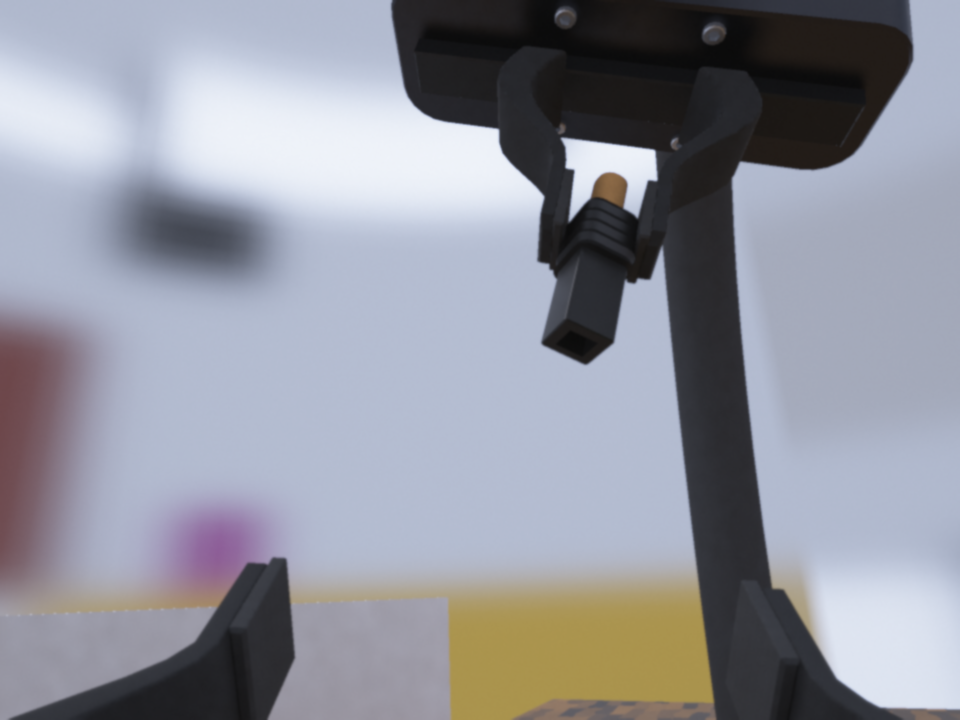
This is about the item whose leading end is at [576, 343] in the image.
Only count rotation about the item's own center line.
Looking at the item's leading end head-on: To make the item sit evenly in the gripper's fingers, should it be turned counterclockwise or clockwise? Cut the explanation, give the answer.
Counterclockwise

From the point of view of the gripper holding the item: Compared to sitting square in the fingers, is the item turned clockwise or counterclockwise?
Counterclockwise

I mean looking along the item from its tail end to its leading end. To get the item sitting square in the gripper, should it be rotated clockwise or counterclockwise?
Clockwise
